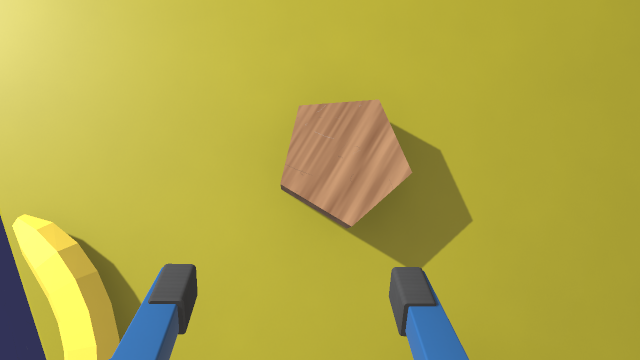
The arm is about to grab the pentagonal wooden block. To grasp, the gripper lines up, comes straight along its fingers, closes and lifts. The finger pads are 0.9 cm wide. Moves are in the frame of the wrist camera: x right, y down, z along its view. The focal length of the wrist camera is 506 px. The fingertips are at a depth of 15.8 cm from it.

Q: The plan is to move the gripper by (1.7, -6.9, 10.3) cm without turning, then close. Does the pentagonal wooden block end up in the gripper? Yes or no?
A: Yes
